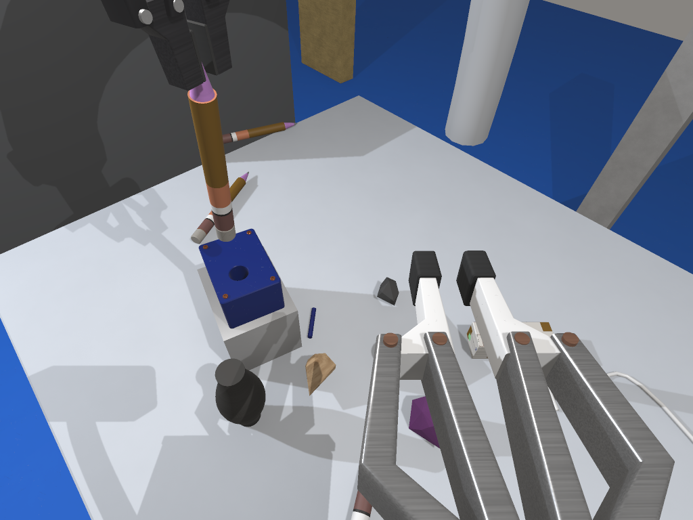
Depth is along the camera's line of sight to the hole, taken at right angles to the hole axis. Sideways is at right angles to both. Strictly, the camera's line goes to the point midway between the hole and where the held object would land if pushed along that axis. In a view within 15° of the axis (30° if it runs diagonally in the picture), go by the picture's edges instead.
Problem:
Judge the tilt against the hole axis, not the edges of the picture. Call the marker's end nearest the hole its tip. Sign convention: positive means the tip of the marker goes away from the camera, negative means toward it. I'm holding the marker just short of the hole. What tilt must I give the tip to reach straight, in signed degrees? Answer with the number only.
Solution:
-11

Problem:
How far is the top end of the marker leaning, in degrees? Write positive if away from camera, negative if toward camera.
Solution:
-11°

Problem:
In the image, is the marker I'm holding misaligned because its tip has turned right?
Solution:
No
